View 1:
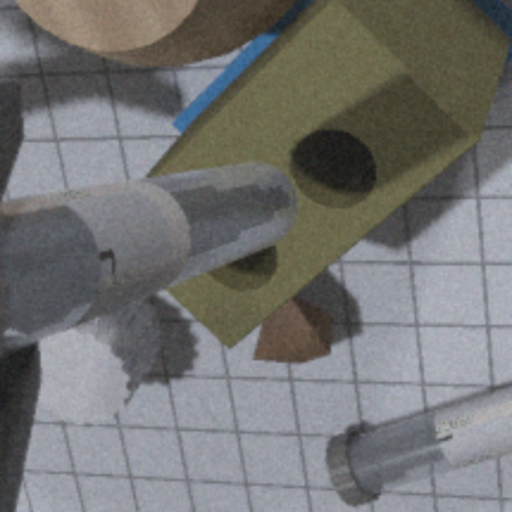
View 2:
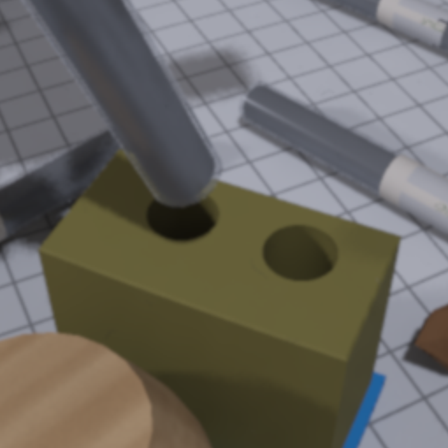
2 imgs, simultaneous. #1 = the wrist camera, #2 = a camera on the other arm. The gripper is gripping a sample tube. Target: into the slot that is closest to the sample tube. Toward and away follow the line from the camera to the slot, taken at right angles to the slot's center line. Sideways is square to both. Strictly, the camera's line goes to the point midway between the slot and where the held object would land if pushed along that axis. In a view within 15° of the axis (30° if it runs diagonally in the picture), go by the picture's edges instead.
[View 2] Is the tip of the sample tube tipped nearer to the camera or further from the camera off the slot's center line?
Further
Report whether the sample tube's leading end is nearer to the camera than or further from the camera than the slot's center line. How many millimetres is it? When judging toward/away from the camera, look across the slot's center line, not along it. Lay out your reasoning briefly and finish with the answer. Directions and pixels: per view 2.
View 2: tip at (188, 178), slot at (182, 214)
View 1: tip at (256, 204), slot at (333, 169)
Let g be the gap along the axis, d the offset away from view 2's camera, and s the offset to the right in view 2
s ≈ 1.4 mm
In view 2 it looks 6.3 mm out along the axis: 0.7 g + 0.71 d = 6.3
In view 1 it looks -7.9 mm across the axis (right is positive): 0.98 d + 0.18 s = -7.9
Solving: g = 17.4 mm, d = -8.3 mm
=> 8.3 mm nearer
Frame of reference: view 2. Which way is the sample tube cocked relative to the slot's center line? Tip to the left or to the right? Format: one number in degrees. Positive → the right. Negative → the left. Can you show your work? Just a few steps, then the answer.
Tip at (188, 178)
30 mm back along its center line: (117, 64)
If it were straight, that would be at (182, 39)
The difference has a component of 66.1 px to the left
At about 6.36 px/mm, that's 66.1 / 6.36 = 10.4 mm
Its tail end leans asin(10.4 / 30) = 20° that way, so its tip points to the right
=> 20
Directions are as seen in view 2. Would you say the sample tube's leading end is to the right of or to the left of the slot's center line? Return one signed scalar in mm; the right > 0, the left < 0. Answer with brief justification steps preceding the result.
Tip at (188, 178), slot at (182, 214)
Gap along the axis ≈ 17.4 mm
Pushed straight in, it lands at (191, 244)
Its miss has a component of 7.1 px to the right
Scale that way ≈ 5.12 px/mm
Offset = 7.1 / 5.12 = 1.4 mm
=> 1.4
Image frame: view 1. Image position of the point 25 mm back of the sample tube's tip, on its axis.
(208, 218)
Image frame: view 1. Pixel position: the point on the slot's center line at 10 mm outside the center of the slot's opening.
(319, 194)
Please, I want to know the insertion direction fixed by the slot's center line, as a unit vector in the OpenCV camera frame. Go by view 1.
[0.27, -0.43, 0.86]
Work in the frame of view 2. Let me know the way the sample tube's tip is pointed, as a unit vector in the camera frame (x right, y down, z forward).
[0.36, 0.62, 0.69]
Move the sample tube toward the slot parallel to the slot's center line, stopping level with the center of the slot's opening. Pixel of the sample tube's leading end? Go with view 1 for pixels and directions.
(284, 160)
